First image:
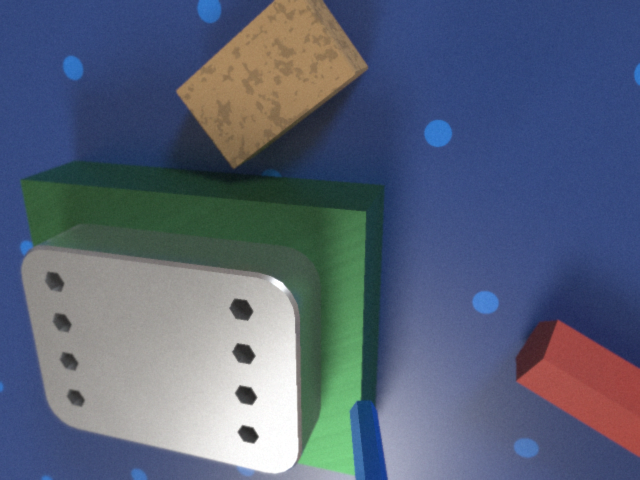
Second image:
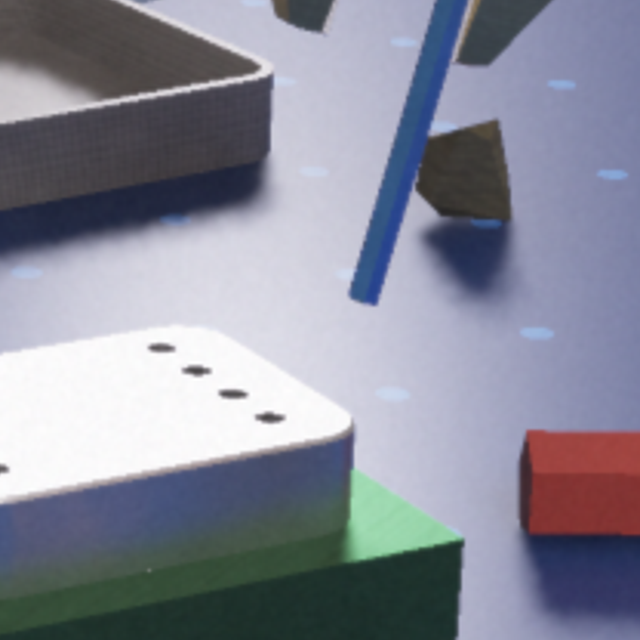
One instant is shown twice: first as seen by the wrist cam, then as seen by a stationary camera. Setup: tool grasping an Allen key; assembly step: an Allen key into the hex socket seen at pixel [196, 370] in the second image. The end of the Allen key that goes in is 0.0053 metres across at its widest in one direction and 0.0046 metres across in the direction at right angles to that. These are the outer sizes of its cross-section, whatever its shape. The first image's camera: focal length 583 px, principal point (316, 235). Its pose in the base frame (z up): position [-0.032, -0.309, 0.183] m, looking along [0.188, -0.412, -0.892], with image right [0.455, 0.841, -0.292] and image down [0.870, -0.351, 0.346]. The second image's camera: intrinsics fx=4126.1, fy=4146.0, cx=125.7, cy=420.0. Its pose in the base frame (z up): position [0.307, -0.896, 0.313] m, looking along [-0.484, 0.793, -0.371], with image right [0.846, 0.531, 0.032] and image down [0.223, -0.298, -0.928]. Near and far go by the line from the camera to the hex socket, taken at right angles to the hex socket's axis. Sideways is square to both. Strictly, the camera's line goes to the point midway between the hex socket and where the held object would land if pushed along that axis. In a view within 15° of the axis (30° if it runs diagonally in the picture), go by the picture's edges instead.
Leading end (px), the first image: (363, 409)
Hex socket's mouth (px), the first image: (243, 353)
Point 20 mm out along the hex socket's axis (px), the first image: (200, 410)
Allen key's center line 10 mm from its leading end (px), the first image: (367, 444)
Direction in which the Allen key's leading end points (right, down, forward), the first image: [0.00, -0.34, 0.94]
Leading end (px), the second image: (362, 301)
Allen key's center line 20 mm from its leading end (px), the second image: (398, 179)
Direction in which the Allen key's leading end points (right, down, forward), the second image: [-0.27, 0.94, 0.20]
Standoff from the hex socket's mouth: 7.9 mm
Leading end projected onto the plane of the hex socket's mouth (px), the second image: (359, 348)
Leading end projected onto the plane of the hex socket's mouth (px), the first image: (371, 386)

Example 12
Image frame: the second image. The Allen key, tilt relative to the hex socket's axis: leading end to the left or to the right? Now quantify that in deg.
14 degrees left

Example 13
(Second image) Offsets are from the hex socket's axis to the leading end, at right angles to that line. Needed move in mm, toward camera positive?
13.1 mm

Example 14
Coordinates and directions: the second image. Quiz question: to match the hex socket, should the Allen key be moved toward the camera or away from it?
Toward it

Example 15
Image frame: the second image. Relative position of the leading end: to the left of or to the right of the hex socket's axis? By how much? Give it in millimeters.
25.1 mm right

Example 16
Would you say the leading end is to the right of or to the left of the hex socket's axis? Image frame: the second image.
Right

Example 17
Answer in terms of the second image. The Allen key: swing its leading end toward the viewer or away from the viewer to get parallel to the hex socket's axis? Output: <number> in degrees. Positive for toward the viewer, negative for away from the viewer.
-10

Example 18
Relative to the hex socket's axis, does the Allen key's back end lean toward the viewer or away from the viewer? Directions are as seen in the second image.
Away

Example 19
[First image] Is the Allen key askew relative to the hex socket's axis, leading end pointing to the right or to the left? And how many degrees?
15 degrees left

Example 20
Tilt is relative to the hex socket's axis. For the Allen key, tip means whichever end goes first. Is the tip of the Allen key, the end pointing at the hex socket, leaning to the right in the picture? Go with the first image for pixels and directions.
No
